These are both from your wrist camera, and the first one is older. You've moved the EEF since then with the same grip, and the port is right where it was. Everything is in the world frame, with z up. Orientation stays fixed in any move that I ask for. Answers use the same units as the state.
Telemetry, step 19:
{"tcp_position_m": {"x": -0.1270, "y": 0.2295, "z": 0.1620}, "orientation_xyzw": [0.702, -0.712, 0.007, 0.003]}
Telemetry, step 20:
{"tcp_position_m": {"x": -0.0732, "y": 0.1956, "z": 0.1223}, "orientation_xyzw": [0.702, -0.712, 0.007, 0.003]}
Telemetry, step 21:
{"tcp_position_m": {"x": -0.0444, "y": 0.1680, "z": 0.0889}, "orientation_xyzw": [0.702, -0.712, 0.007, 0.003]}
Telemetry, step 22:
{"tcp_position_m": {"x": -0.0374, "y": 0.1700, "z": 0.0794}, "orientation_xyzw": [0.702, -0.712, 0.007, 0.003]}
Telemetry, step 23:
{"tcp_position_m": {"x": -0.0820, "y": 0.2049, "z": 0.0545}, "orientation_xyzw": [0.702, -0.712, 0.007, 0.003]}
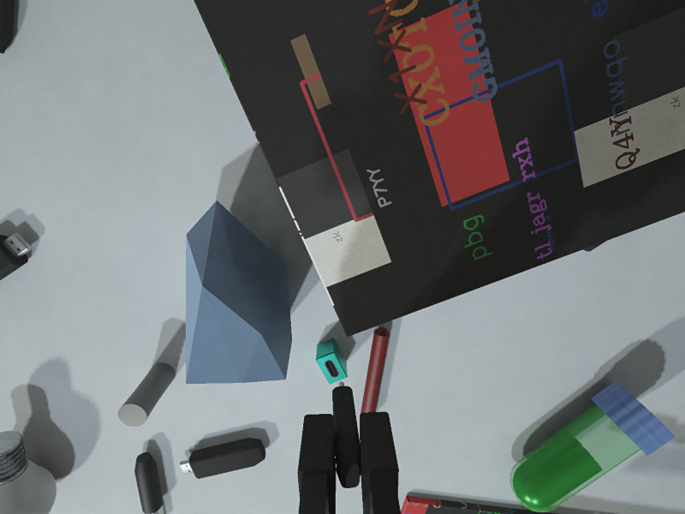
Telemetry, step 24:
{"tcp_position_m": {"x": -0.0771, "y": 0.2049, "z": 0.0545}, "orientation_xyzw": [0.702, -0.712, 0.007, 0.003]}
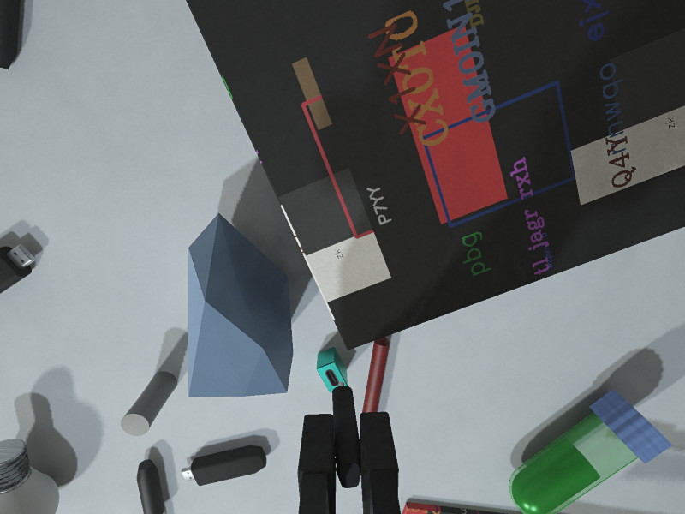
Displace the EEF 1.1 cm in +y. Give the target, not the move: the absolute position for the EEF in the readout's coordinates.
{"x": -0.0771, "y": 0.2159, "z": 0.0545}

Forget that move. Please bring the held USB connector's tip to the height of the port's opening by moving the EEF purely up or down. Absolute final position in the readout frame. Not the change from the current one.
{"x": -0.0771, "y": 0.2049, "z": 0.0441}
